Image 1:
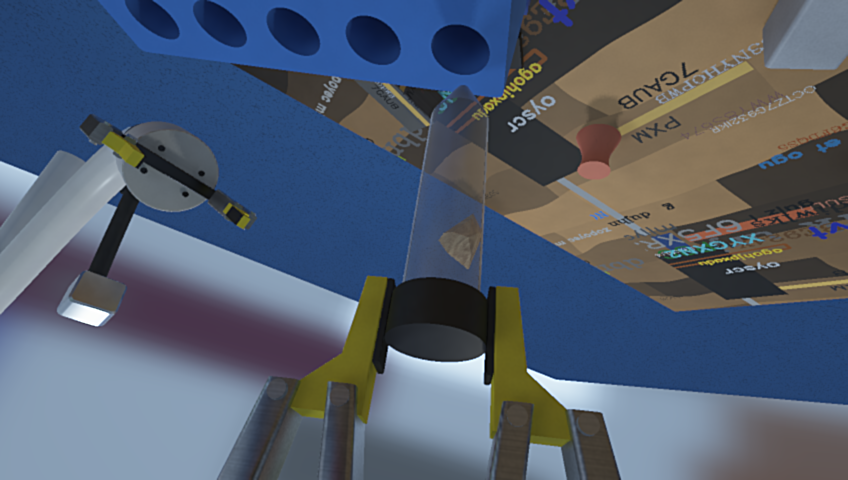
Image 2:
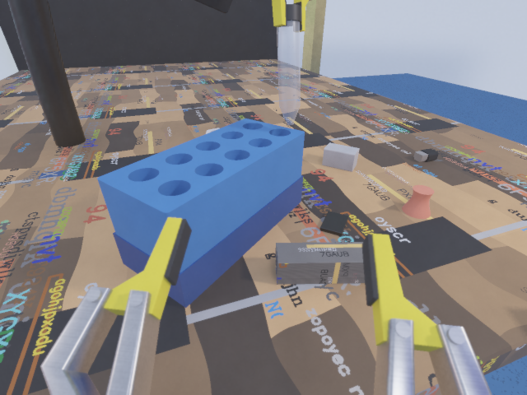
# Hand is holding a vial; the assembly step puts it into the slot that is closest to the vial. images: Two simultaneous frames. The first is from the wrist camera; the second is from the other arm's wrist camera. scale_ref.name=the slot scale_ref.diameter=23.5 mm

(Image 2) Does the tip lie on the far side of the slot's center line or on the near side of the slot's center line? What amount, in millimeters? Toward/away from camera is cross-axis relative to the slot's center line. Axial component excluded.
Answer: 2.7 mm to the near side

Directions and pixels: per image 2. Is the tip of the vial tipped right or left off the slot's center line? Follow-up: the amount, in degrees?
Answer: 4° right

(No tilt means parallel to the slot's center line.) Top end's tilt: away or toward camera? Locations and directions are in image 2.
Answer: away

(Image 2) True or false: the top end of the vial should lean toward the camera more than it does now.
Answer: True

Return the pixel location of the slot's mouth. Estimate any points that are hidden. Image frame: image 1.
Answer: [460, 51]

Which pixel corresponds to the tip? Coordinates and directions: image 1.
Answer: [462, 90]

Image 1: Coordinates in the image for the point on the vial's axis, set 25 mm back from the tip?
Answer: [458, 132]

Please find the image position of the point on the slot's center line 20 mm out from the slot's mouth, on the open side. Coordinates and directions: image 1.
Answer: [447, 89]

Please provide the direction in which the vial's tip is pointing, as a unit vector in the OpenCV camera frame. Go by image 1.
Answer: [0.12, -0.82, 0.57]

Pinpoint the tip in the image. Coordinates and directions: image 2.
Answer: [290, 124]

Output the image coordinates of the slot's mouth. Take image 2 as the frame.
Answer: [279, 132]

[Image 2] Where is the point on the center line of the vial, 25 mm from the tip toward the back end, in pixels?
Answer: [289, 99]

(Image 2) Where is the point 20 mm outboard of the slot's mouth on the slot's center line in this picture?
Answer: [280, 113]

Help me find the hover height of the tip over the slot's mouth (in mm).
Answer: 9.5

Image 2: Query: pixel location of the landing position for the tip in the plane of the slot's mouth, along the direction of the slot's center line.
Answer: [289, 133]

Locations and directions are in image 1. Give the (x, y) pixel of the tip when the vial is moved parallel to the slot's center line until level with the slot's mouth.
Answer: [468, 73]

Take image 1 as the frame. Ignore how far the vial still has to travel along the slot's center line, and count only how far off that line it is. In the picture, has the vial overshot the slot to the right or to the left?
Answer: It has overshot to the right.
